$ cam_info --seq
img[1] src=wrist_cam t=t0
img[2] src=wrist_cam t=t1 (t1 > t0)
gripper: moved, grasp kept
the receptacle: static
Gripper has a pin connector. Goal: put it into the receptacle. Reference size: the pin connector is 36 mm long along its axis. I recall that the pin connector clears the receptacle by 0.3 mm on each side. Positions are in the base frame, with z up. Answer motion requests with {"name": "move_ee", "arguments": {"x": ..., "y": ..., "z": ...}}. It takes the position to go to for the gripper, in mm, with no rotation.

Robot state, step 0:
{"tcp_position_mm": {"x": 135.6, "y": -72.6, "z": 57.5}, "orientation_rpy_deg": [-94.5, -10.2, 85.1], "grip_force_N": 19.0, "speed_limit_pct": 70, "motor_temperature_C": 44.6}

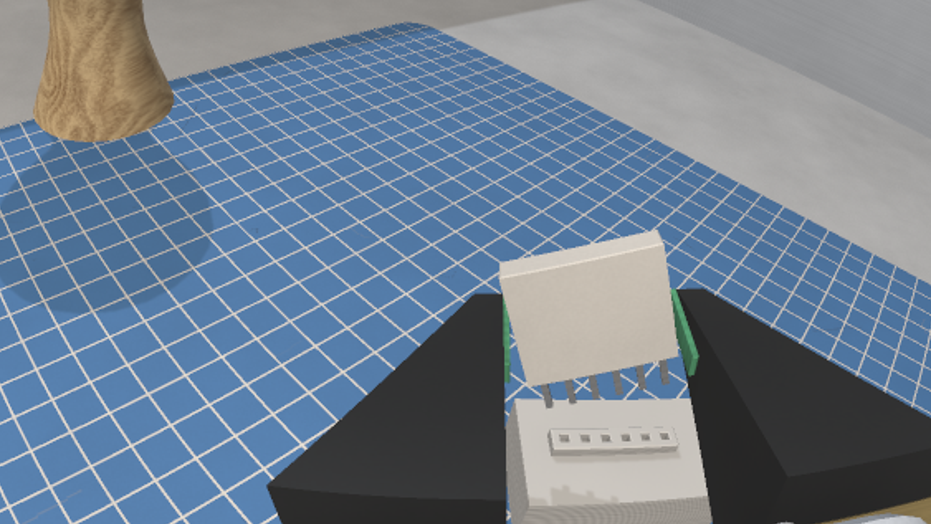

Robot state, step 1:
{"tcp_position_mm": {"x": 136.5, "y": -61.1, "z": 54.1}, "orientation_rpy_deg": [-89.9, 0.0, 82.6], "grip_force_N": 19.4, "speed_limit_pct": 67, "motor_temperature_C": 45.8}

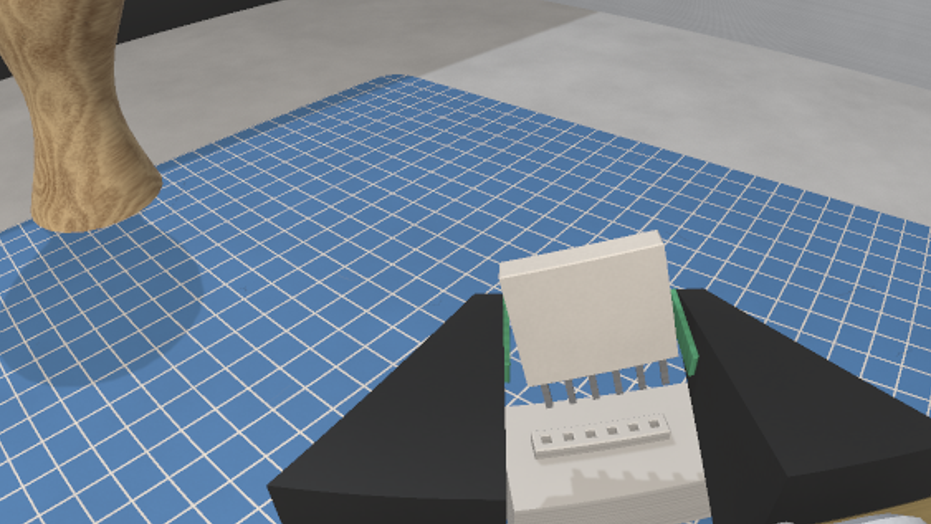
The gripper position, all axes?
{"x": 136.5, "y": -61.1, "z": 54.1}

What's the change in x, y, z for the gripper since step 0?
{"x": 0.9, "y": 11.5, "z": -3.4}

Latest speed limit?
67%

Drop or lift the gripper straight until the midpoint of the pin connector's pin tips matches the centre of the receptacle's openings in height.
{"name": "move_ee", "arguments": {"x": 136.5, "y": -61.1, "z": 41.5}}
